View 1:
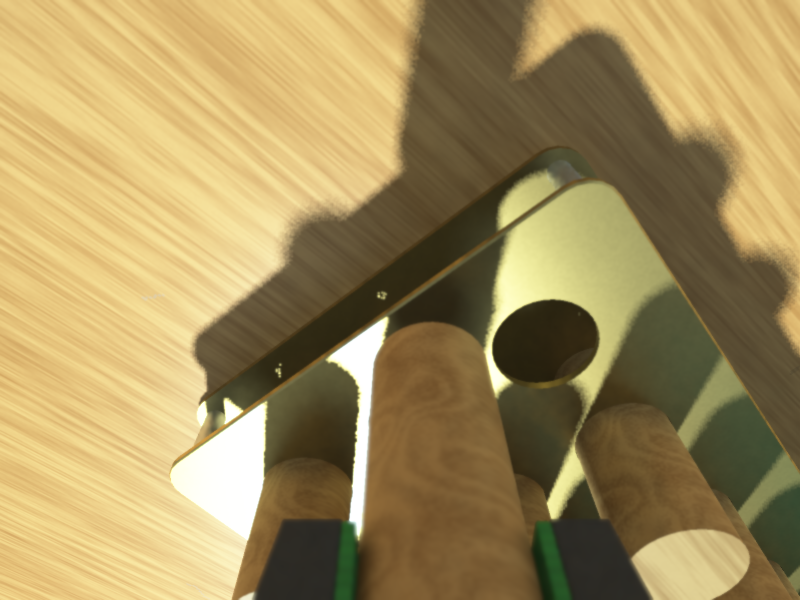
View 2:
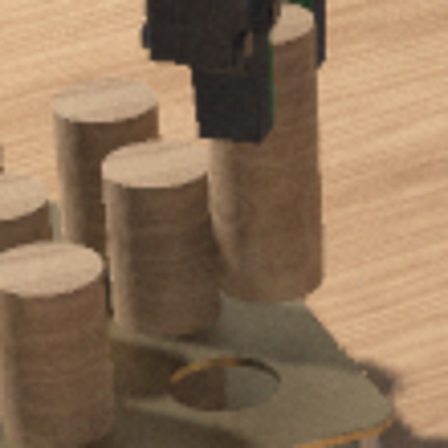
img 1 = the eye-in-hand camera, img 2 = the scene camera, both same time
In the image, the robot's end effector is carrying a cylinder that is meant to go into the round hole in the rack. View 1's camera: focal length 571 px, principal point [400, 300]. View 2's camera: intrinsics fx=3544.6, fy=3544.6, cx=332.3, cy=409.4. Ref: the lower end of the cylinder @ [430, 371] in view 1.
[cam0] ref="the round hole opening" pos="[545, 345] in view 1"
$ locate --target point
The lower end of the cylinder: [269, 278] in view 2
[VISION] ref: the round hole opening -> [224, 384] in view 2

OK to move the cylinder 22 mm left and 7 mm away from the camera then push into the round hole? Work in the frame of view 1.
No. That move goes the wrong way. Shift the cylinder 22 mm right and 7 mm away from the camera. Then guide it straight in.
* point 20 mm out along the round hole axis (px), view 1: [572, 414]
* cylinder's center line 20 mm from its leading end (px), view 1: [436, 453]
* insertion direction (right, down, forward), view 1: [0.00, -0.49, 0.87]
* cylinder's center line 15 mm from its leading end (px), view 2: [266, 205]
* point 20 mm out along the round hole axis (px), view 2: [218, 286]
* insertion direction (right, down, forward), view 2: [0.04, 0.87, 0.49]
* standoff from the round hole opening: 10 mm
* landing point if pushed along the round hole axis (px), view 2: [272, 327]
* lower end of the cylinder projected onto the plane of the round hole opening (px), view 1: [427, 339]
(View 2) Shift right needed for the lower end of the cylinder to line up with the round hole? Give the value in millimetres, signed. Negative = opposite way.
-9
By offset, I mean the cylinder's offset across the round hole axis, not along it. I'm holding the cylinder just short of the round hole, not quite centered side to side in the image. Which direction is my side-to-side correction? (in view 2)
Leftward.
